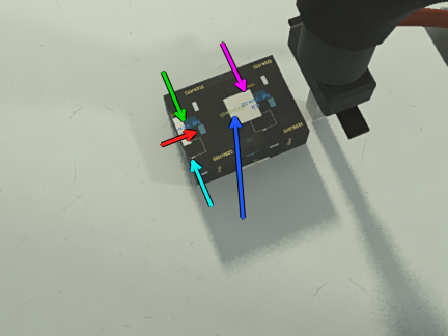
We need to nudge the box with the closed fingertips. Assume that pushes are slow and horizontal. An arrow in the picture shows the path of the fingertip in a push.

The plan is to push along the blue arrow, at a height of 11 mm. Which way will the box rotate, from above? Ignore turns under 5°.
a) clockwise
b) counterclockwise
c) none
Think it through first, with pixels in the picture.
The push goes from (242, 217) to (234, 118).
In the picture, it goes mostly up.
The center of mass is at (235, 119).
The push's line passes through the center of mass.
Pushing up, through the center of mass, slides it with almost no turn.
Answer: c
